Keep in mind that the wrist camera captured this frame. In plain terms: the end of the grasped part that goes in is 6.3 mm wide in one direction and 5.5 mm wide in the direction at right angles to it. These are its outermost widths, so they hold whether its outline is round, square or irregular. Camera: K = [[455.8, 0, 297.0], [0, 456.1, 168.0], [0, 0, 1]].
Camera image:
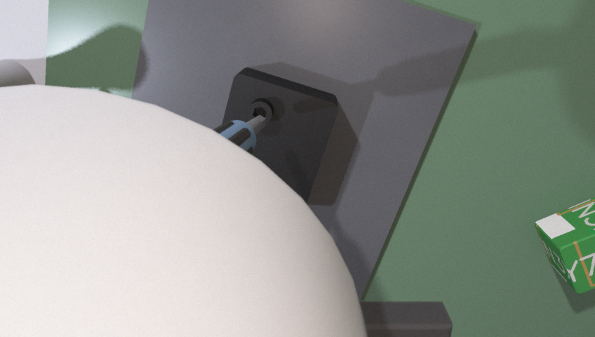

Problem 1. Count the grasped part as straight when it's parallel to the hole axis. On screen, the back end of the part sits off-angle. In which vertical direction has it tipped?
Up

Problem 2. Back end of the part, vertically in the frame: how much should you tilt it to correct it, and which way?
4°, down

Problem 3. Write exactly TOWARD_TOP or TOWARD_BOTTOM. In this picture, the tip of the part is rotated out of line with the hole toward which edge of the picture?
TOWARD_BOTTOM

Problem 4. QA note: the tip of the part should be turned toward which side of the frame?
Left

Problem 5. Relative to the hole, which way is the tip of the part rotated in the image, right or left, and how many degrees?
Right, 6 degrees

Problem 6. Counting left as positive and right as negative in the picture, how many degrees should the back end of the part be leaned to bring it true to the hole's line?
-6°

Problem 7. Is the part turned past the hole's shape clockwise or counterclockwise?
counterclockwise

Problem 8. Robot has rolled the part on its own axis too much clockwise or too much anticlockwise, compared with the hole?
anticlockwise

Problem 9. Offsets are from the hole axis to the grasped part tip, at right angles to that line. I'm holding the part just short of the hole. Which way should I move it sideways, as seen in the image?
Left.

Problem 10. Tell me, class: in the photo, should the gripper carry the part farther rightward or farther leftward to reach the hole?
It should carry it farther leftward.

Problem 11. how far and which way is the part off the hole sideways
2.0 mm right
